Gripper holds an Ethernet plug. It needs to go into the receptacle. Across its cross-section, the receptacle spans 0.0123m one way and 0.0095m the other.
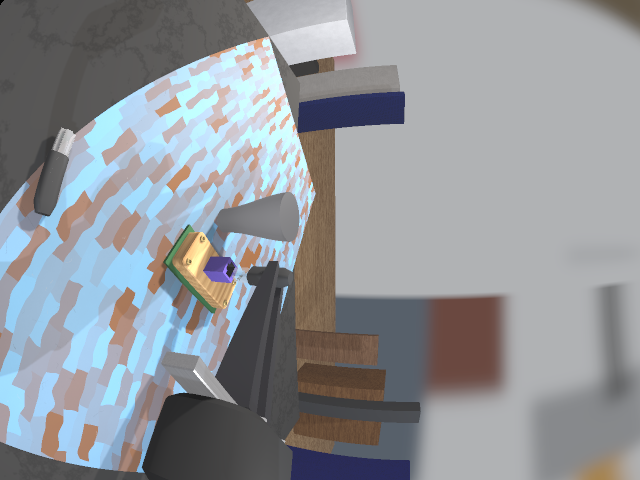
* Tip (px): [236, 274]
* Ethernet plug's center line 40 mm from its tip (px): [279, 277]
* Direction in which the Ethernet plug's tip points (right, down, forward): [-0.97, -0.01, 0.22]
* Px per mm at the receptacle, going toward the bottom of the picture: 1.2
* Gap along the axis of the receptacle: 7.9 mm
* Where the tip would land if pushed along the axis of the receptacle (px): [228, 274]
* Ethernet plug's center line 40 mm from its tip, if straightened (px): [279, 276]

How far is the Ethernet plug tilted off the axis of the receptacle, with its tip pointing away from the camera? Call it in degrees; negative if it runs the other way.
-1

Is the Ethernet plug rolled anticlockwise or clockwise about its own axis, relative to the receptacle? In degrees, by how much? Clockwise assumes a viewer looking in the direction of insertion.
Unclear from this view: probably between 42° clockwise and 12° clockwise. I'd look again from closer, or from another side.

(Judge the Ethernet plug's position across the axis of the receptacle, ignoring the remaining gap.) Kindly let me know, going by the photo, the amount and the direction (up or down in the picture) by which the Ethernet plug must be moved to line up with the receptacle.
Up, 3.4 mm

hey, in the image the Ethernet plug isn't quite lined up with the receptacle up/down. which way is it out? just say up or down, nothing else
down
